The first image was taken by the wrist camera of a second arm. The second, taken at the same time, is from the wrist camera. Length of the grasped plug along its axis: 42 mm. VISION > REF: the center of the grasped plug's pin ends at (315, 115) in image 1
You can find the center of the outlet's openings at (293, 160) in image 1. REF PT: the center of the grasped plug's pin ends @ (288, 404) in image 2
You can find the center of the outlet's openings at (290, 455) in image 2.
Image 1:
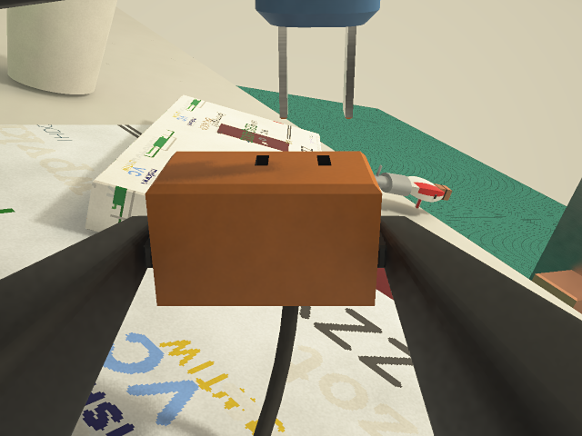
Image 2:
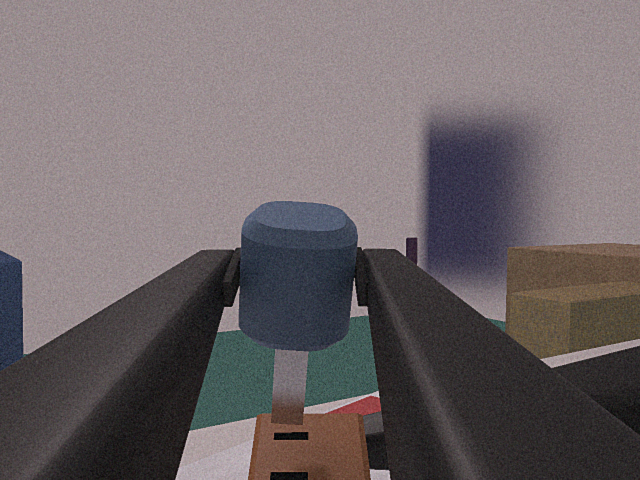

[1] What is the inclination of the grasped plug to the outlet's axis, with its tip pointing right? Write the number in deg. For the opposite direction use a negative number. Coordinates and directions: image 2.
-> -4
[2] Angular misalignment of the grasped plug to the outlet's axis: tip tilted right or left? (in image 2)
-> left
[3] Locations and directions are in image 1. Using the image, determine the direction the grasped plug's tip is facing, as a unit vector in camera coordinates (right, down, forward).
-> [0.01, 0.90, 0.45]
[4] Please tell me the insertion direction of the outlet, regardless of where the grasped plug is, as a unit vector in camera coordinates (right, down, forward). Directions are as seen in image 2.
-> [0.00, 0.94, 0.33]
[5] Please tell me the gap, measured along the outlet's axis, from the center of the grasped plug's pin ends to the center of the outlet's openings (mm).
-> 9 mm
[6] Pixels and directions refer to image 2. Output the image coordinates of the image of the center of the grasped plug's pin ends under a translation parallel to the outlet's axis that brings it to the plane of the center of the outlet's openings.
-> (289, 441)
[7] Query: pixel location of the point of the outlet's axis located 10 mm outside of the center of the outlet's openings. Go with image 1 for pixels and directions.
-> (293, 111)
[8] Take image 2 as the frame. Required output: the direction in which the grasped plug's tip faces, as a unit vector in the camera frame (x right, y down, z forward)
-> [-0.07, 0.94, 0.34]
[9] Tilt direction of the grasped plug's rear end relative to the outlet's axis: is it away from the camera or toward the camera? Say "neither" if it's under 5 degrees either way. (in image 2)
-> neither
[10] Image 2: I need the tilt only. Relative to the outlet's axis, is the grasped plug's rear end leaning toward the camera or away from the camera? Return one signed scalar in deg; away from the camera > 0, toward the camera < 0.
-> -1
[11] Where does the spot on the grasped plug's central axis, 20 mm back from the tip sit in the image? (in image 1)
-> (317, 8)
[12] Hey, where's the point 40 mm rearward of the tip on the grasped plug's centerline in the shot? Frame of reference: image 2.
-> (300, 223)
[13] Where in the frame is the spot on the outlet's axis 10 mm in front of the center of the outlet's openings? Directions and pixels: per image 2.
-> (289, 414)
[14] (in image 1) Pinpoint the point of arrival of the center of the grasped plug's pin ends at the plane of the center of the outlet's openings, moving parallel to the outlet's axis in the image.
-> (314, 159)
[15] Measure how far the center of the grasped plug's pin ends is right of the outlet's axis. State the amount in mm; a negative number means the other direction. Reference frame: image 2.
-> 0
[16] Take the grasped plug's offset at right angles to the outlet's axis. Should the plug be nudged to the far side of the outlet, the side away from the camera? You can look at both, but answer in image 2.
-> No
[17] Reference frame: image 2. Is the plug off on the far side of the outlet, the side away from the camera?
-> Yes
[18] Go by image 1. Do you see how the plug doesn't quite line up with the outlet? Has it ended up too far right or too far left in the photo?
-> It's ended up too far right.
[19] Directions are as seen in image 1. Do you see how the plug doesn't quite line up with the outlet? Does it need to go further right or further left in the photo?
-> It needs to go further left.
